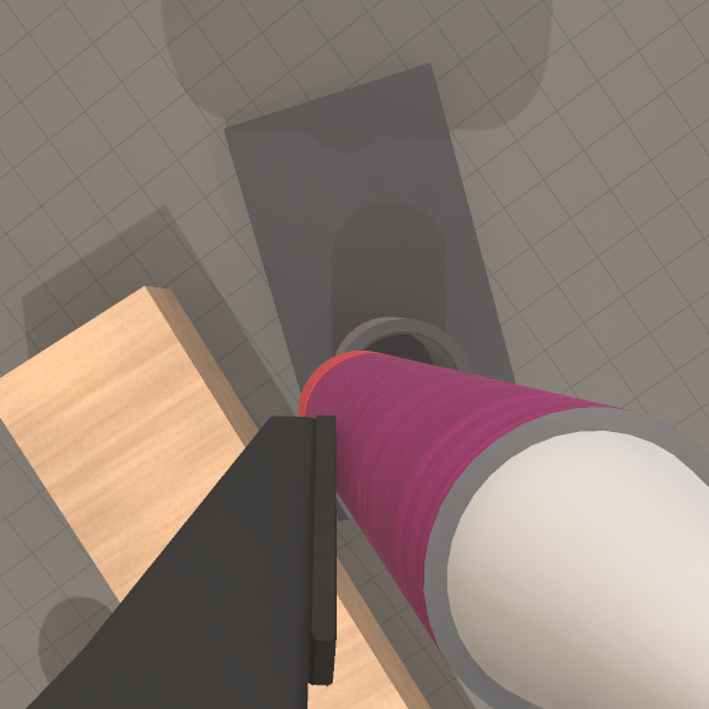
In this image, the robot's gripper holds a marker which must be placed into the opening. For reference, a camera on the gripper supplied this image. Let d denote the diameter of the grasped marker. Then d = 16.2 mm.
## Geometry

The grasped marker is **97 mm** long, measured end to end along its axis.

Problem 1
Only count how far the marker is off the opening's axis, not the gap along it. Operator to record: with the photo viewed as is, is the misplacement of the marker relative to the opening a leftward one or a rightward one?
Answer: Leftward
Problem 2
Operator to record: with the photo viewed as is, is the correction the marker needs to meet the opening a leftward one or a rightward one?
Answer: Rightward
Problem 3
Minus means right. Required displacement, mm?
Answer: -9.5 mm
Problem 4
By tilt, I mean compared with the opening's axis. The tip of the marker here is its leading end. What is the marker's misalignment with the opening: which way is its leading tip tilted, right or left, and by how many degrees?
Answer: Left, 7 degrees
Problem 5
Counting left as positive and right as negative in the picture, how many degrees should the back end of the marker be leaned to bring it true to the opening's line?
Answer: 7°
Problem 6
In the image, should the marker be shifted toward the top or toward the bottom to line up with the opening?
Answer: Toward the bottom
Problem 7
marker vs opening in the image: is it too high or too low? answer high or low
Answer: high
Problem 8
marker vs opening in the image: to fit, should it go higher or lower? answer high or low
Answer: low
